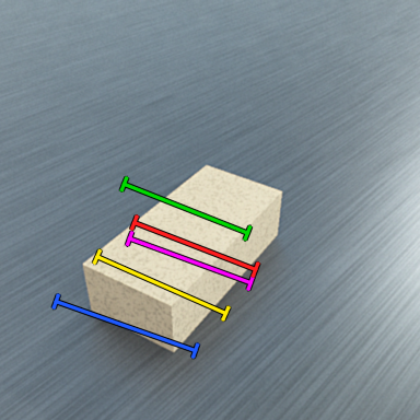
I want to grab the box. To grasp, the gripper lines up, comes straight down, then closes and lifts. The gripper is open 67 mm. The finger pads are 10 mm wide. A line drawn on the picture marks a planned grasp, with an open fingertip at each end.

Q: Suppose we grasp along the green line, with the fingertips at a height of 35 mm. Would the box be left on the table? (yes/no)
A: yes
